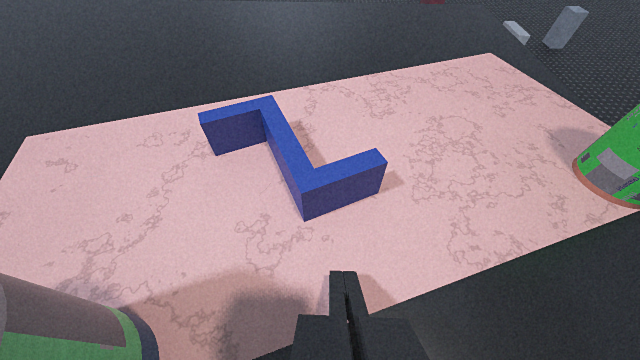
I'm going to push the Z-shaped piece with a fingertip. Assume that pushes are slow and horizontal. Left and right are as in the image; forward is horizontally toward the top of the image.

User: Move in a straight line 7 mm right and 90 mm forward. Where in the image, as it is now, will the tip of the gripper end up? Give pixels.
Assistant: (344, 158)

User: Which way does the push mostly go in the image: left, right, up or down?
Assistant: up

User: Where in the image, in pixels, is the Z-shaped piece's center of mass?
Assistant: (286, 152)

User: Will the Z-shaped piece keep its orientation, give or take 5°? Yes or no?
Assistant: No
